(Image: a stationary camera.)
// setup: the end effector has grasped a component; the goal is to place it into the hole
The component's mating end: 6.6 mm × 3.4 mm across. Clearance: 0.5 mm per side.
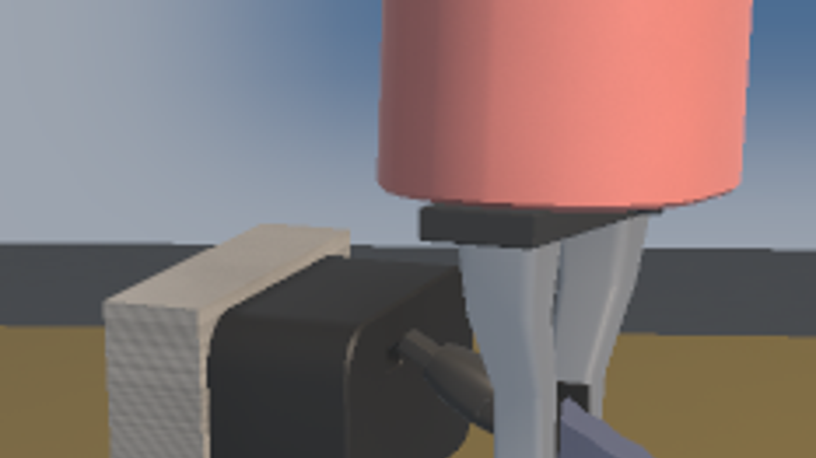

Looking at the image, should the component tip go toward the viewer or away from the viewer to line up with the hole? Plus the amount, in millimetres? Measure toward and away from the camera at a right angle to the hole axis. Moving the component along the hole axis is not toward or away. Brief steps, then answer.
Tip at [405, 338], hole at [395, 356]
Gap along the axis ≈ 2.1 mm
Pushed straight in, it lands at [394, 337]
Its miss has a component of 2.0 px toward the viewer
Scale that way ≈ 1.98 px/mm
Offset = 2.0 / 1.98 = 1.0 mm
=> 1.0 mm away
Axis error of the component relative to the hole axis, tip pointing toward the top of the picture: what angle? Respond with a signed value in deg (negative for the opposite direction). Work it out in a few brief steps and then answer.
Tip at [405, 338]
30 mm back along its center line: [537, 427]
If it were straight, that would be at [556, 352]
The difference has a component of 77.1 px toward the bottom of the picture
At about 5.42 px/mm, that's 77.1 / 5.42 = 14.2 mm
Its back end leans asin(14.2 / 30) = 28° that way, so its tip points toward the top of the picture
=> 28
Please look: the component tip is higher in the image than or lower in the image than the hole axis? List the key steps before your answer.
Tip at [405, 338], hole at [395, 356]
Gap along the axis ≈ 2.1 mm
Pushed straight in, it lands at [394, 337]
Its miss has a component of 18.6 px toward the top of the picture
Scale that way ≈ 5.33 px/mm
Offset = 18.6 / 5.33 = 3.5 mm
=> higher
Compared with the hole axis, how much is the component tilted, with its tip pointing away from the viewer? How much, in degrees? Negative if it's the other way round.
-12
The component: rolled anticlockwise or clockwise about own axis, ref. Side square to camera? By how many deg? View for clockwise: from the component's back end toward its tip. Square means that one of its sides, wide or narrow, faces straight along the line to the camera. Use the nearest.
Unclear from this view: probably between 8° clockwise and 38° anticlockwise. I'd look again from closer, or from another side.
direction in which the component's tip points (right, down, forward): [-0.81, -0.57, 0.13]
